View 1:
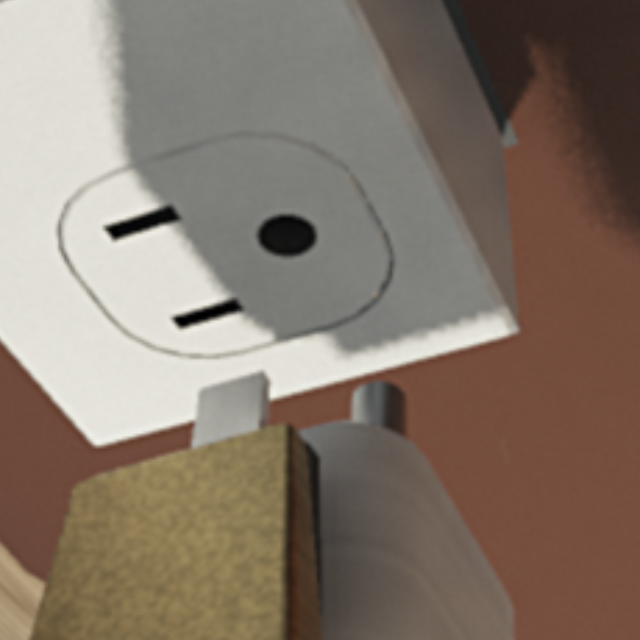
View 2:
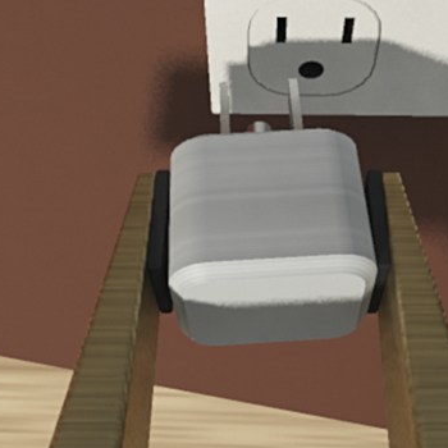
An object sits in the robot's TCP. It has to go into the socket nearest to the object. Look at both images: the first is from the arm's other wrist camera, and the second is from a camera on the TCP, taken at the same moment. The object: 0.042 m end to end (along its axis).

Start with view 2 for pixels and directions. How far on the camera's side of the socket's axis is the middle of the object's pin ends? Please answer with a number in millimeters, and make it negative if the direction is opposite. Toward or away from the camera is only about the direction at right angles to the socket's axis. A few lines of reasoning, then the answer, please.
View 2: leading end at (258, 108), socket at (313, 49)
View 1: leading end at (318, 412), socket at (226, 254)
Let g be the gap along the axis, d the offset away from view 2's camera, and s the offset to the right in view 2
s ≈ -10.8 mm
In view 2 it looks 10.5 mm out along the axis: 0.71 g + 0.7 d + 0.04 s = 10.5
In view 1 it looks 13.3 mm out along the axis: 0.72 g - 0.36 d - 0.6 s = 13.3
Solving: g = 11.5 mm, d = 4.0 mm
=> -4.0
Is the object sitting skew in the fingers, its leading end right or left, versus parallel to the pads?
Left
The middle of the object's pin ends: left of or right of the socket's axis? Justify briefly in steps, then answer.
Leading end at (258, 108), socket at (313, 49)
Gap along the axis ≈ 11.5 mm
Pushed straight in, it lands at (258, 64)
Its miss has a component of 54.4 px left
Scale that way ≈ 5.04 px/mm
Offset = 54.4 / 5.04 = 10.8 mm
=> Left
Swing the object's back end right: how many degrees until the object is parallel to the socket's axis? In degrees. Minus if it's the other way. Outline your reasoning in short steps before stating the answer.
Leading end at (258, 108)
30 mm back along its center line: (269, 245)
If it were straight, that would be at (256, 245)
The difference has a component of 12.1 px right
At about 5.98 px/mm, that's 12.1 / 5.98 = 2.0 mm
Its back end leans asin(2.0 / 30) = 4° that way, so its leading end points left
=> -4
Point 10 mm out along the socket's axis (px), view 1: (222, 339)
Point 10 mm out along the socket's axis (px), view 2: (314, 87)
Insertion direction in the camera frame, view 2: [0.00, -0.80, 0.60]
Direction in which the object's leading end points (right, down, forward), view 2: [-0.07, -0.80, 0.60]
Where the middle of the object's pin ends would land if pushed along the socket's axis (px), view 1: (319, 315)
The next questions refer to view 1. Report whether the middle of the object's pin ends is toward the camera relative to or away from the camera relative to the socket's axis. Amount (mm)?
Away, 7.6 mm
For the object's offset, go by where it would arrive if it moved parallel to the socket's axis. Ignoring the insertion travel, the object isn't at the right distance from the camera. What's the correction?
Bring it closer to the camera.
